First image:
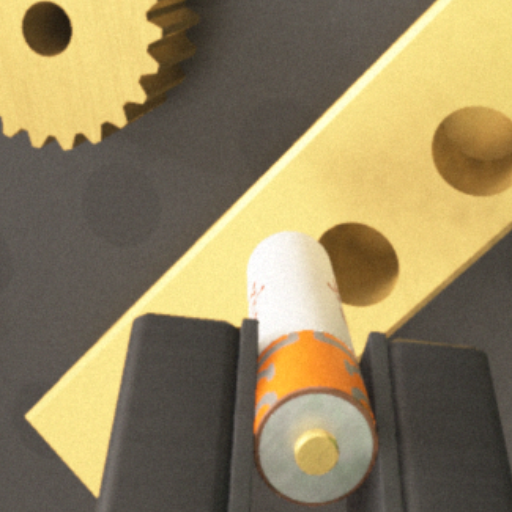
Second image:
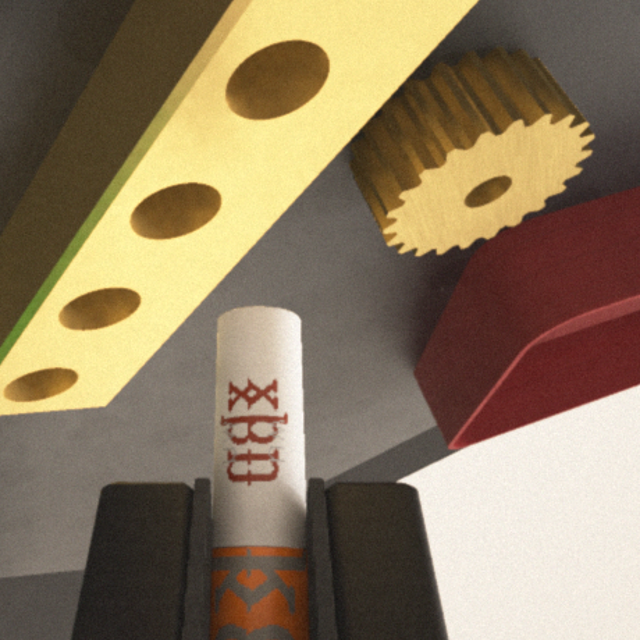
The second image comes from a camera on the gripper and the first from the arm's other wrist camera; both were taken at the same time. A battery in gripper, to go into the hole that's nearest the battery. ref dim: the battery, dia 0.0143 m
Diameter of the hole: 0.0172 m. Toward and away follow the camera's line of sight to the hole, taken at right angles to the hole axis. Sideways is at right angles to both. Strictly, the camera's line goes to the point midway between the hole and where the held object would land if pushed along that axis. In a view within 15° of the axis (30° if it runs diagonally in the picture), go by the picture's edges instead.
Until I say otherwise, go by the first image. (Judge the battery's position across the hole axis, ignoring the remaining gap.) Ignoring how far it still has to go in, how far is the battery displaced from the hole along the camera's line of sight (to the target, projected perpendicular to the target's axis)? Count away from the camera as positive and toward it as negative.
-3.5 mm
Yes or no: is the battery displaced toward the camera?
Yes
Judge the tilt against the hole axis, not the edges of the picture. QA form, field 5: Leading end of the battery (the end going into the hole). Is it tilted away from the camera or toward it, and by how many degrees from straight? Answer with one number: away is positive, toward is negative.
11.1°
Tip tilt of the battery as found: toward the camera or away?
As found, the tip is tilted 11.1° away from the camera.
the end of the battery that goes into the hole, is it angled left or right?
left
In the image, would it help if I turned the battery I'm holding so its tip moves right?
Yes
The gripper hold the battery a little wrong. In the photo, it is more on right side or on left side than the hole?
Left side
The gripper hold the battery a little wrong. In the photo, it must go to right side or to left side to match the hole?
Right side
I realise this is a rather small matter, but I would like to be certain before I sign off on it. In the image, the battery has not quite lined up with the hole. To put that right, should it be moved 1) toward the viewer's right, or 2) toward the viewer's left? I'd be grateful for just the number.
1
